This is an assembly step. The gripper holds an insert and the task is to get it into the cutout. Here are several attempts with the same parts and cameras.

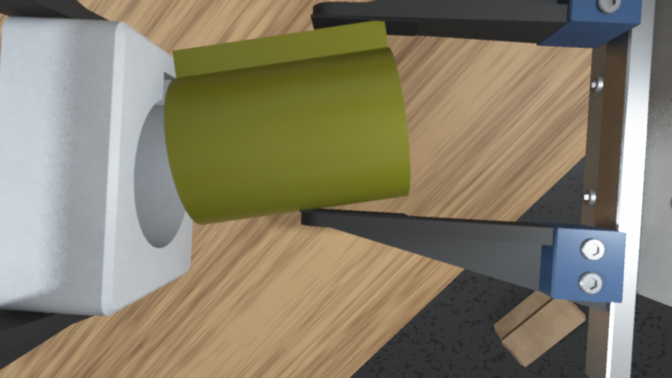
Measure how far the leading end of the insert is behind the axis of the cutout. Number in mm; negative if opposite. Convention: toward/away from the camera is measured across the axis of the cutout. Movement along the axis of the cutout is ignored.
-1
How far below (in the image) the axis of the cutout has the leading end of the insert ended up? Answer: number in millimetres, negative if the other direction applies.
-6
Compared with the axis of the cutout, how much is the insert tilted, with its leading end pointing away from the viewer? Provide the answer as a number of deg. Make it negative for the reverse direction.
-1
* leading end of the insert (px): (192, 152)
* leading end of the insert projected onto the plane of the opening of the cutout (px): (165, 150)
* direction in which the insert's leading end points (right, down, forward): [-0.99, 0.14, 0.02]

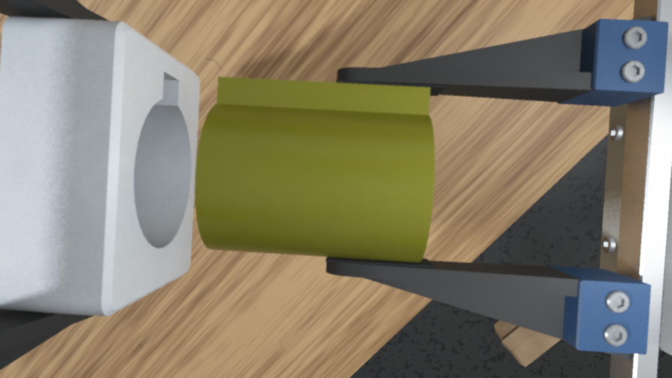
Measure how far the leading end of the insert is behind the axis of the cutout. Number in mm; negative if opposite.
0
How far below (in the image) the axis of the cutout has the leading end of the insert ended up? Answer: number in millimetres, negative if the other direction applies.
0
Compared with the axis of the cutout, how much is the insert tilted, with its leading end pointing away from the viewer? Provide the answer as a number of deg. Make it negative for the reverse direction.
0
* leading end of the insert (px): (218, 176)
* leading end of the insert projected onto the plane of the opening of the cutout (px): (166, 173)
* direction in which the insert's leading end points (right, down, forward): [-1.00, -0.06, 0.03]

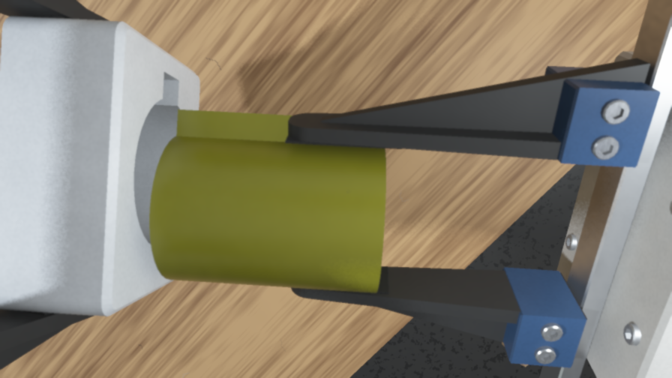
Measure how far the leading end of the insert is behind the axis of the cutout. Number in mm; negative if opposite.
1
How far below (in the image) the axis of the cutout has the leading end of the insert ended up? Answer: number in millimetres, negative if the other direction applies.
9
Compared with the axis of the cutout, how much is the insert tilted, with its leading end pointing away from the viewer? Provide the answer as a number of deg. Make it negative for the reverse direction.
0
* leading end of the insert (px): (178, 207)
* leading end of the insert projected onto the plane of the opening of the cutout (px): (166, 206)
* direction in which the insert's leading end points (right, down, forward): [-1.00, -0.06, 0.03]

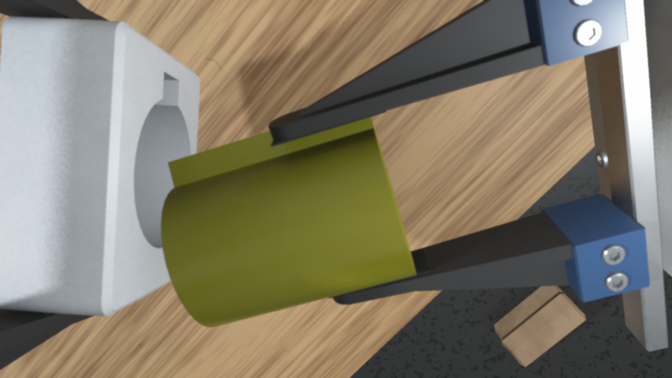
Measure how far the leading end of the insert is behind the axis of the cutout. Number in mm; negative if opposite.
3
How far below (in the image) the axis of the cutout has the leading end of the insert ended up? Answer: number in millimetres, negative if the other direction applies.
21
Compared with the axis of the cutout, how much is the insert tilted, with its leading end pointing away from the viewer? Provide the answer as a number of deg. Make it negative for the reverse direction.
7
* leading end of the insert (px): (200, 254)
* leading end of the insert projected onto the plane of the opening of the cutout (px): (163, 252)
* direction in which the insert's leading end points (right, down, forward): [-0.95, 0.27, 0.12]

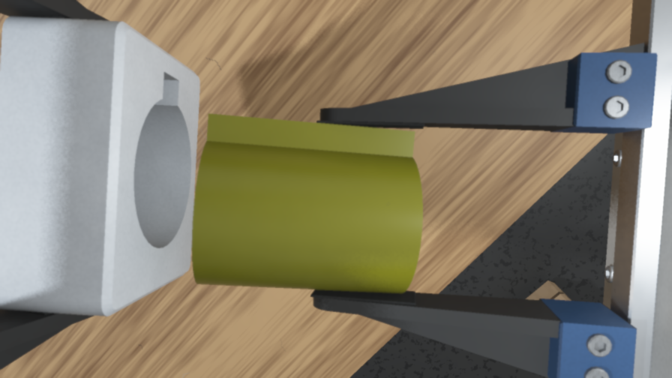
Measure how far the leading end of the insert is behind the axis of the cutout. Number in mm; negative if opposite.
1
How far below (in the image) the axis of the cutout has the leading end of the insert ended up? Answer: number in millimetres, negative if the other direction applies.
9
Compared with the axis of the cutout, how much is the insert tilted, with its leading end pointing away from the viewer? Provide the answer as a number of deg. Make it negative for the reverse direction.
-9
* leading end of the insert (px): (205, 210)
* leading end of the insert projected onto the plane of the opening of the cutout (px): (165, 208)
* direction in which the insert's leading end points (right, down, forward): [-0.99, -0.07, -0.12]

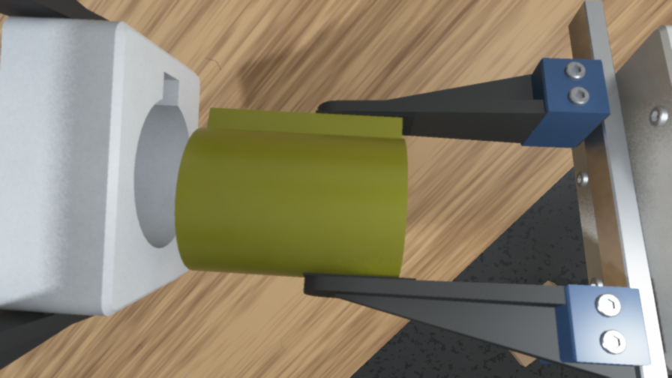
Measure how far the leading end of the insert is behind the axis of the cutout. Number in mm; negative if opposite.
3
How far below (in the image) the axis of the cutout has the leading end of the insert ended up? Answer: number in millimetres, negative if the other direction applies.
6
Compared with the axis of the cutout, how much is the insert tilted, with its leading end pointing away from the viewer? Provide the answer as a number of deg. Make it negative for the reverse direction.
0
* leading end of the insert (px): (200, 198)
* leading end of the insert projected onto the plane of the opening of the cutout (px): (169, 196)
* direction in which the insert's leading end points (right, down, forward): [-1.00, -0.06, 0.03]

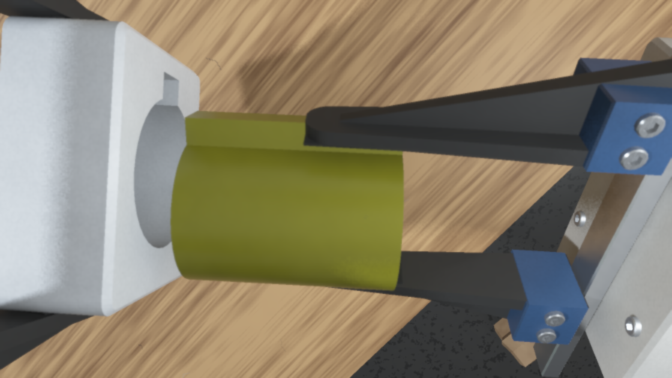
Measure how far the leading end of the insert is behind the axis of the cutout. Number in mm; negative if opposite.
3
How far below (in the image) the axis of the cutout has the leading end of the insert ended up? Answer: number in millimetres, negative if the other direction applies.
9
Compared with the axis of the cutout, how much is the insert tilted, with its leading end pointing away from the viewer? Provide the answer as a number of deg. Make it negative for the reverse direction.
0
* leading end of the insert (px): (196, 207)
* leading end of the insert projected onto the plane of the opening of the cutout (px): (168, 205)
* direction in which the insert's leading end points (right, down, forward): [-1.00, -0.05, 0.03]

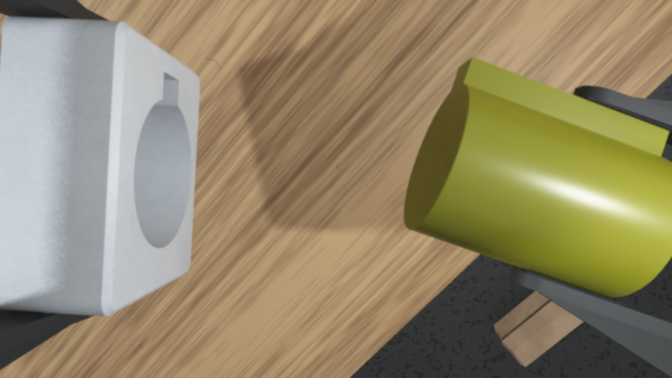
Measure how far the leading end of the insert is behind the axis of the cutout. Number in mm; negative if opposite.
-5
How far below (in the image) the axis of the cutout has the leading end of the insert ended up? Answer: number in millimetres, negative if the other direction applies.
-8
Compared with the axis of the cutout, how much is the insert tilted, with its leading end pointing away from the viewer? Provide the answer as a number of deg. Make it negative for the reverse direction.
-5
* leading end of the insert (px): (433, 156)
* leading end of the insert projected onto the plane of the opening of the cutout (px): (161, 141)
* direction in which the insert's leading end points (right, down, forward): [-0.94, -0.33, -0.08]
